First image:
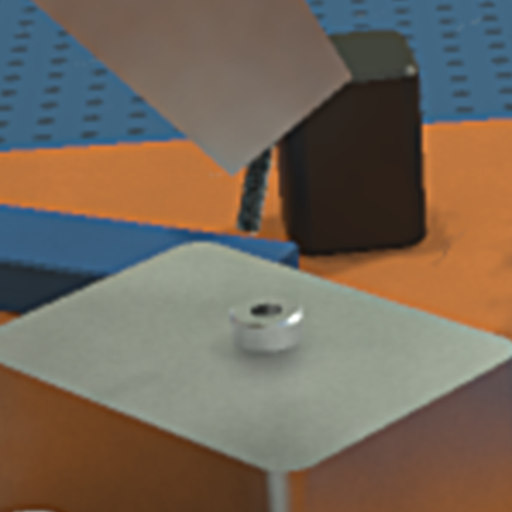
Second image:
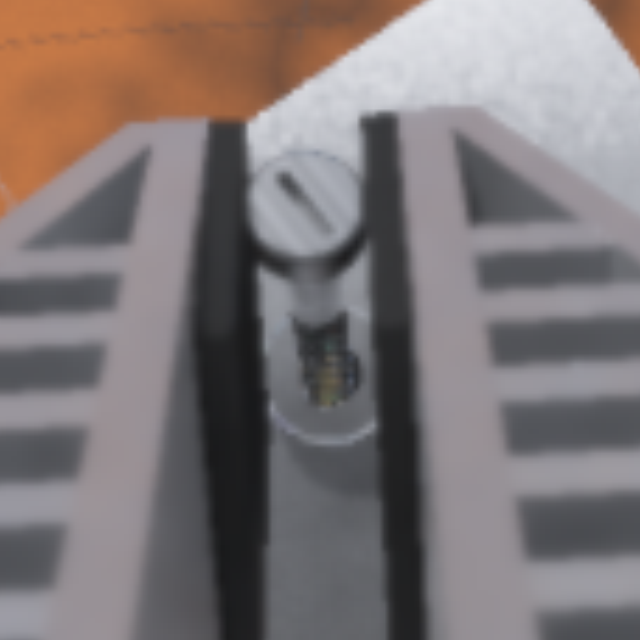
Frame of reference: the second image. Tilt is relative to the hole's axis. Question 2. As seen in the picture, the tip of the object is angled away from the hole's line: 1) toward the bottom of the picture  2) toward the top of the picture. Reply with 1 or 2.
1
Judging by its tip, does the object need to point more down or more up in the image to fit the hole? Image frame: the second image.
up
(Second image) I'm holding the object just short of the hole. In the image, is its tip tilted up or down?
Down
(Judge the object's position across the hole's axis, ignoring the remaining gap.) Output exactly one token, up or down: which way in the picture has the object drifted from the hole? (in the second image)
down
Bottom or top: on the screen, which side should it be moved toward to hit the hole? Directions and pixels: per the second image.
top
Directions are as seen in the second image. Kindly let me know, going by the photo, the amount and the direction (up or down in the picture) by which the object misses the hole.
Down, 1.5 mm
